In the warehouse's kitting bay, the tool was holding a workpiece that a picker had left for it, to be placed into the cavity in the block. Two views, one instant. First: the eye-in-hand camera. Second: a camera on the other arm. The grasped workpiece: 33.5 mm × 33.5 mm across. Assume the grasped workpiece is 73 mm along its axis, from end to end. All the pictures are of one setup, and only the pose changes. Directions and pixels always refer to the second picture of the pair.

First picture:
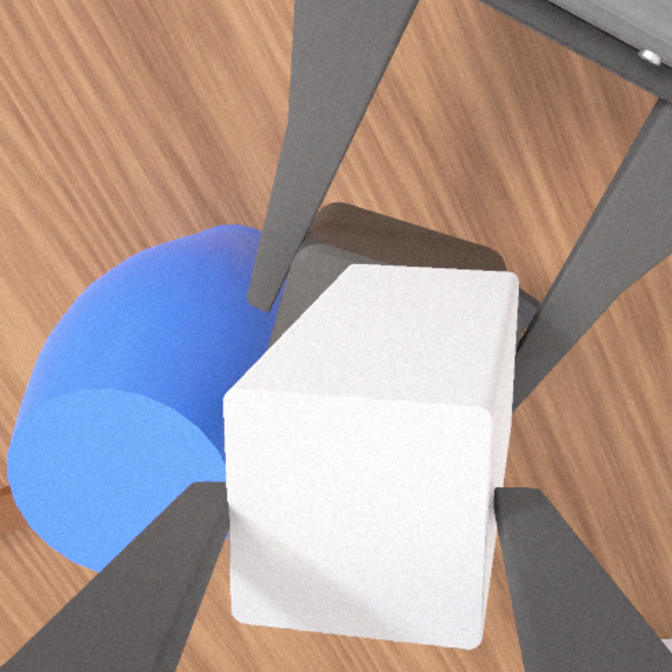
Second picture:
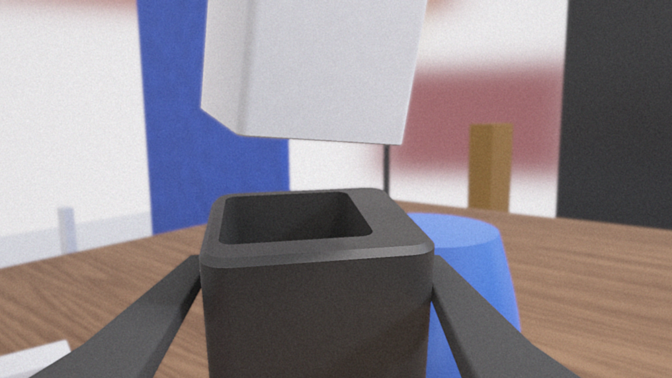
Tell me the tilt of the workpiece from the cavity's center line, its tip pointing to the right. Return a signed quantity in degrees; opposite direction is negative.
-7.9
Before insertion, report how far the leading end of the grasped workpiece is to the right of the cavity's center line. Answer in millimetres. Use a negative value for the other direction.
1
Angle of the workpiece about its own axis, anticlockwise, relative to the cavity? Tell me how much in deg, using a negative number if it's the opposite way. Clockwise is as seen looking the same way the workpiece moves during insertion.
16.4
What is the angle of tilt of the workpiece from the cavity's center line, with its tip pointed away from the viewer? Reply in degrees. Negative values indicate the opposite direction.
-1.0
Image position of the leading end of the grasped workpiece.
[295, 125]
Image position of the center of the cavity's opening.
[292, 213]
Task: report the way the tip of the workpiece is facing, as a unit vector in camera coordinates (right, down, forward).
[-0.14, 0.96, 0.25]

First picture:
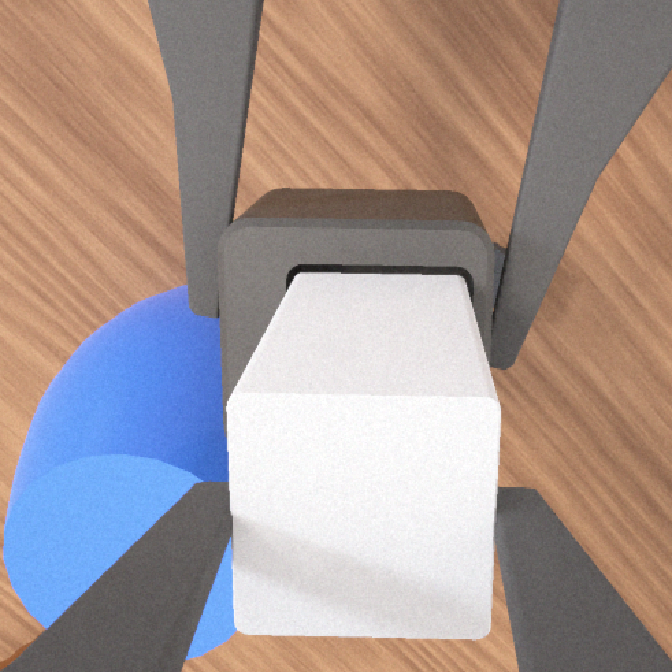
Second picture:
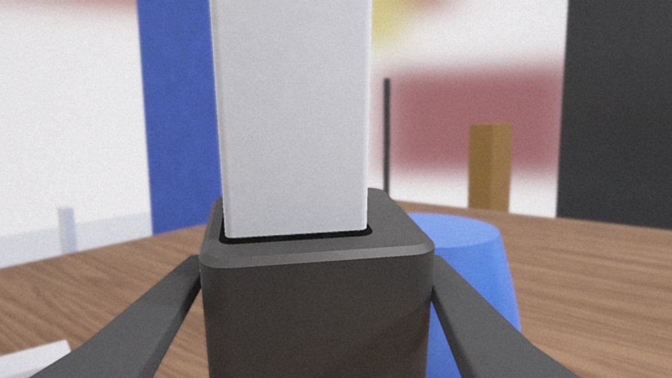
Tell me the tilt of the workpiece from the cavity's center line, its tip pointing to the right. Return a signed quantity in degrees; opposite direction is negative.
0.0
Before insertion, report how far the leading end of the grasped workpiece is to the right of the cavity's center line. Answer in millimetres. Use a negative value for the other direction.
0
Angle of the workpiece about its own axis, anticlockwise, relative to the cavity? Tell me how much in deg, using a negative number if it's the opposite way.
0.0
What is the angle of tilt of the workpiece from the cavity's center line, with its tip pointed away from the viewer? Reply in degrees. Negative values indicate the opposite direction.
0.0
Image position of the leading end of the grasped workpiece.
[292, 211]
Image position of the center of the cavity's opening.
[292, 213]
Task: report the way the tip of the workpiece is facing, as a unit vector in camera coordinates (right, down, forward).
[0.00, 0.96, 0.28]

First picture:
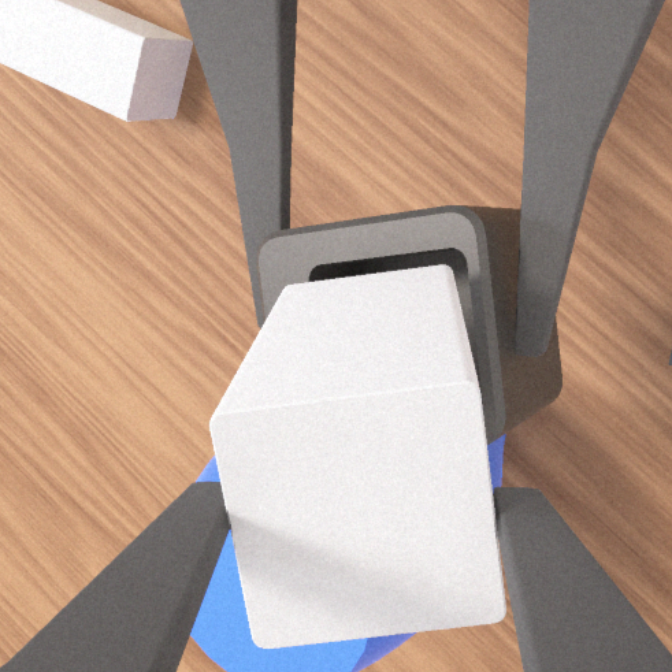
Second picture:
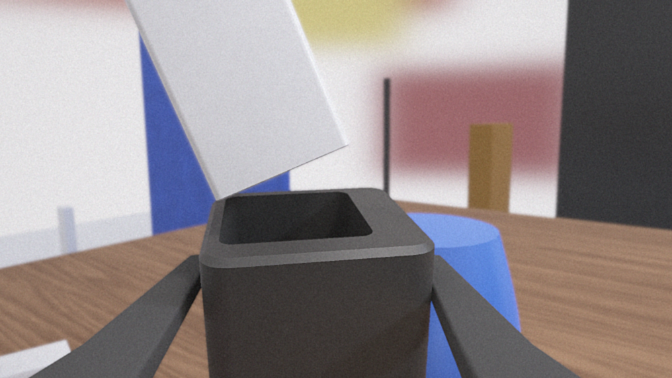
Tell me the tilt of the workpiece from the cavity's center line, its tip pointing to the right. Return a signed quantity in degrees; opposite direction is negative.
21.9
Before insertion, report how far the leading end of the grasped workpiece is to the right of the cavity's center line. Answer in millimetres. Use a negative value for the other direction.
-2
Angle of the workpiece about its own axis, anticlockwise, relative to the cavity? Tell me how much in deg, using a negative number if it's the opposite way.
-1.4
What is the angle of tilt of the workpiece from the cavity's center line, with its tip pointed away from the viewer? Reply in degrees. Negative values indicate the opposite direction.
-11.1
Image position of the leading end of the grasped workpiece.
[284, 169]
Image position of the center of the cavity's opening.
[292, 213]
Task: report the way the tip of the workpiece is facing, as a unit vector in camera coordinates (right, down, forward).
[0.39, 0.91, 0.12]

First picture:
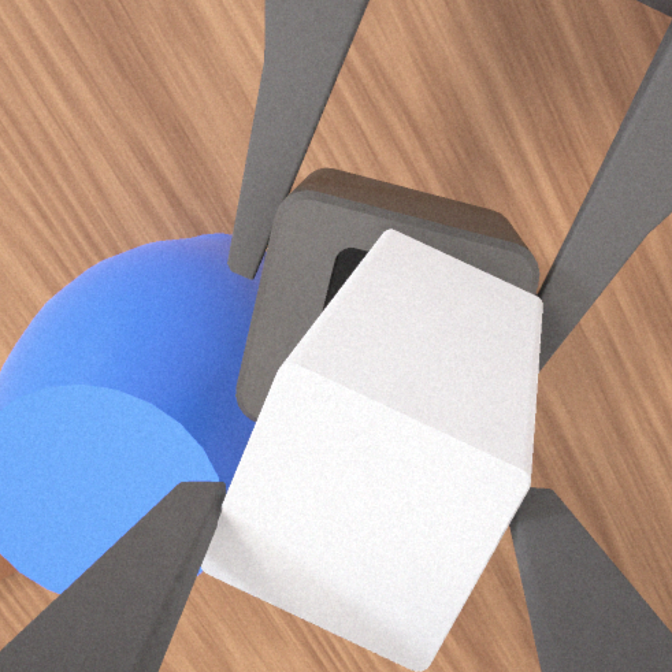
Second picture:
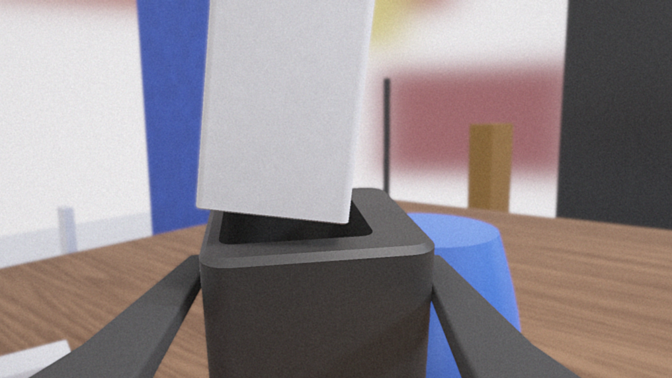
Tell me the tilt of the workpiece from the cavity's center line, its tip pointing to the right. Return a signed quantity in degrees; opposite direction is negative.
-7.1
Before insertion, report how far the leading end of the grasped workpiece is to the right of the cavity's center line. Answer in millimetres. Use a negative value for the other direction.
-3
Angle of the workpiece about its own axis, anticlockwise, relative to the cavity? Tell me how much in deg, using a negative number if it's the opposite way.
-9.2
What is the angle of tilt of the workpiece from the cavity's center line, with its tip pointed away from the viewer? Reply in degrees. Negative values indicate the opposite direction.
-6.8
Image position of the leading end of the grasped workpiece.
[279, 202]
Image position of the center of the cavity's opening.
[292, 213]
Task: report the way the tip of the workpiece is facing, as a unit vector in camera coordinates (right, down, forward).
[-0.11, 0.98, 0.15]

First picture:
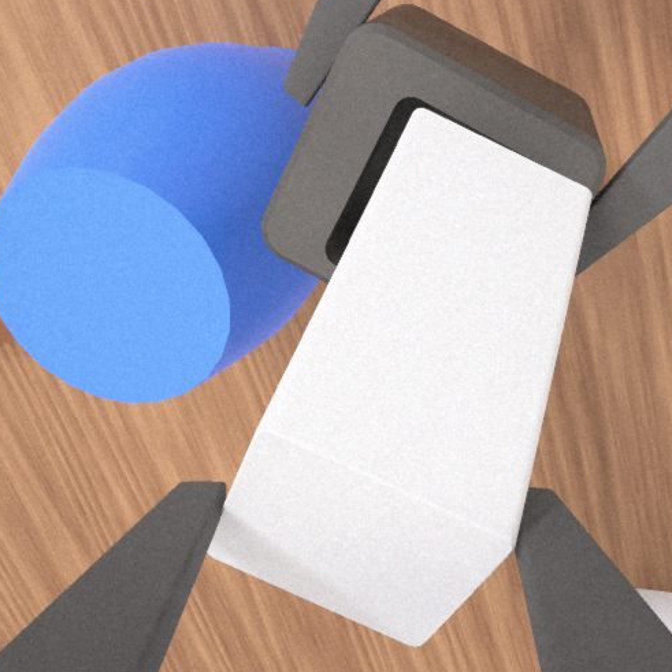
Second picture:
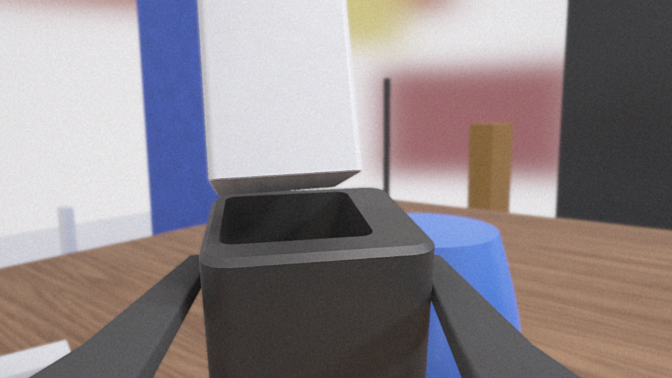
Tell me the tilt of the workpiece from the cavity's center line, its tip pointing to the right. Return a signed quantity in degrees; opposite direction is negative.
3.0
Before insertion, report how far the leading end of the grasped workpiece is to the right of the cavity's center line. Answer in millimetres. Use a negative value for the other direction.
-2
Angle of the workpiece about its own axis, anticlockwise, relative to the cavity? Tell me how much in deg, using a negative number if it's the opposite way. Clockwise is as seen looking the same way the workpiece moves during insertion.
2.1
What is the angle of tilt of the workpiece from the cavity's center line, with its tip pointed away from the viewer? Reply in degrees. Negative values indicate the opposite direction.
-22.4
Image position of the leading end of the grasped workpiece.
[282, 184]
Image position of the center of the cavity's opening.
[292, 213]
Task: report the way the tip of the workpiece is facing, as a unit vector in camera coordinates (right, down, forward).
[0.09, 0.99, -0.10]

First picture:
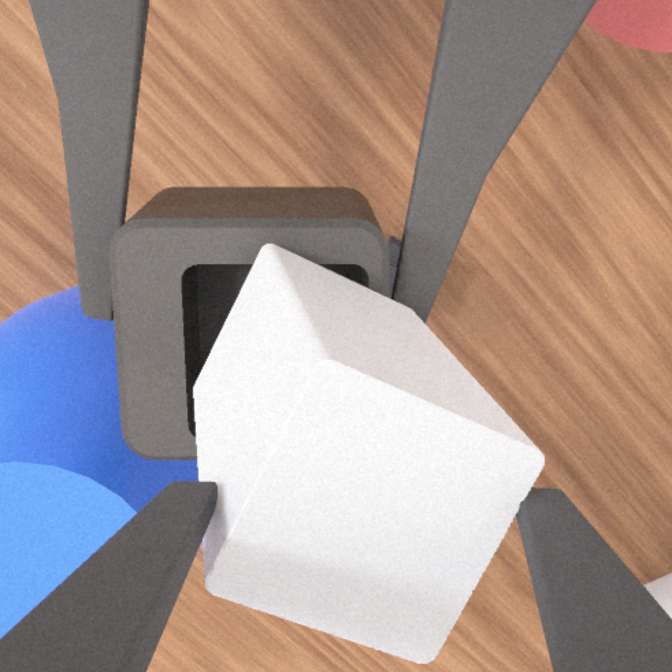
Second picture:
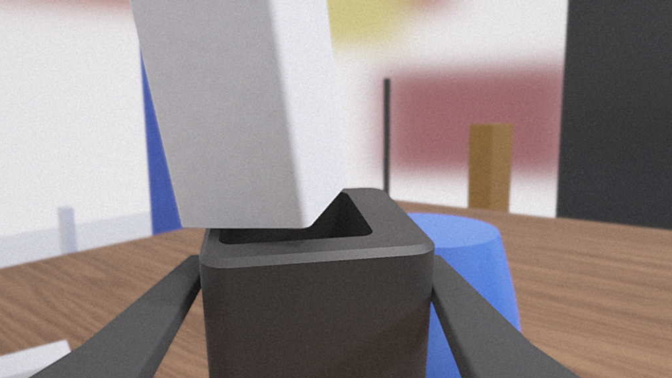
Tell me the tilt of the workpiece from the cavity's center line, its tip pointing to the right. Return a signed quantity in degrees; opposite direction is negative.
7.2
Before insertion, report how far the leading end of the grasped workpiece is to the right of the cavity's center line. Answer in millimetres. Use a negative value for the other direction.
-5
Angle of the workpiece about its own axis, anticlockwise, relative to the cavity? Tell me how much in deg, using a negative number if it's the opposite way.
-27.0
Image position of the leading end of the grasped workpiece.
[271, 203]
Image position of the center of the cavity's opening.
[292, 213]
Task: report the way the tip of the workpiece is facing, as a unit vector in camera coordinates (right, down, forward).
[0.12, 0.95, 0.29]
